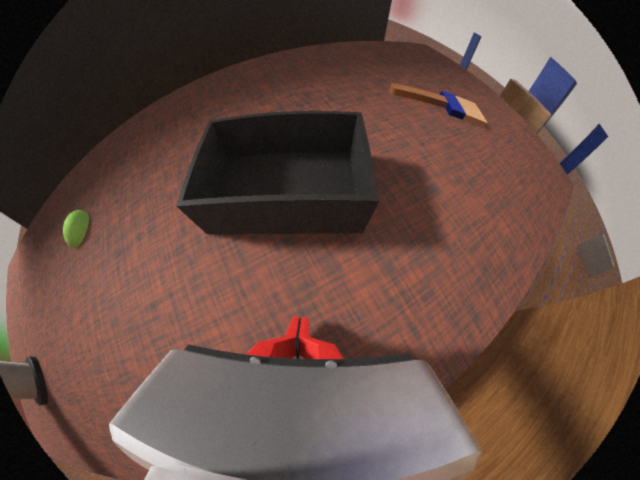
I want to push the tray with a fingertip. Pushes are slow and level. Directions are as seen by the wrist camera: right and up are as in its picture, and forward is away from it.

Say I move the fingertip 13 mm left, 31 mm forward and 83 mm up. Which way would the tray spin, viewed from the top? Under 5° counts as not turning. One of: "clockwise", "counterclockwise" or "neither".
neither
